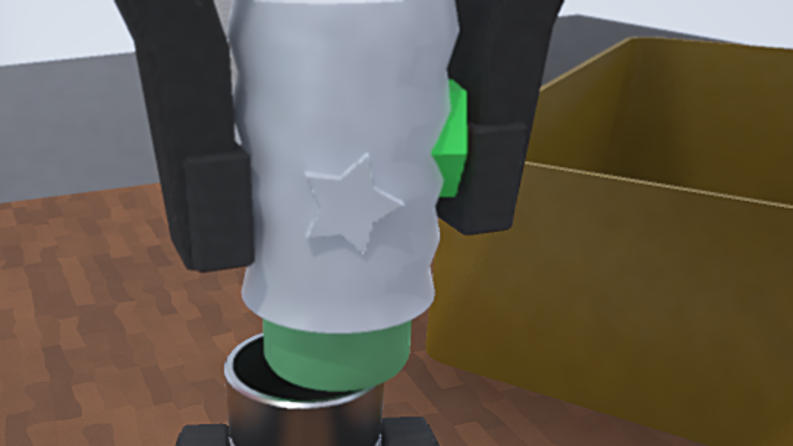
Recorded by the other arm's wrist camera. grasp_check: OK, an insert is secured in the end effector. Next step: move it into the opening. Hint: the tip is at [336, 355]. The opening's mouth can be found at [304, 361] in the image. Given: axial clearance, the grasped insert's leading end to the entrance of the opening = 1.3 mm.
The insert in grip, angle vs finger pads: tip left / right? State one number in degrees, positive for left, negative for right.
0
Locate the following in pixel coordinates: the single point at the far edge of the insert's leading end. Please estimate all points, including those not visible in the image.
[335, 324]
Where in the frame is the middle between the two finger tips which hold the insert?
[342, 231]
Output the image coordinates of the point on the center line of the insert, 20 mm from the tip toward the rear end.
[338, 229]
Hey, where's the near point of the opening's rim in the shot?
[302, 400]
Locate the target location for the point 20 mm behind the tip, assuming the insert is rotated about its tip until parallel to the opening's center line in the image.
[338, 229]
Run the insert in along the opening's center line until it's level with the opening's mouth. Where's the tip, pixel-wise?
[336, 362]
